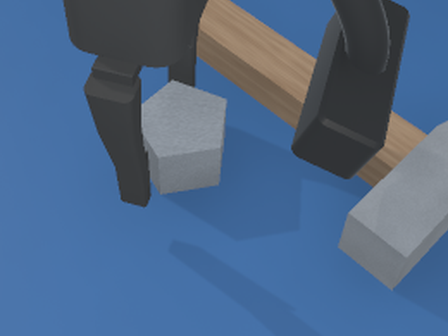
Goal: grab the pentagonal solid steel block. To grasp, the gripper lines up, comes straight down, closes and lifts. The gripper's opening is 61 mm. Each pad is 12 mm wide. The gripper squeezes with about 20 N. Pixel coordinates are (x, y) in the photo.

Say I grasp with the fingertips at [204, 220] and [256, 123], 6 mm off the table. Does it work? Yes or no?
No
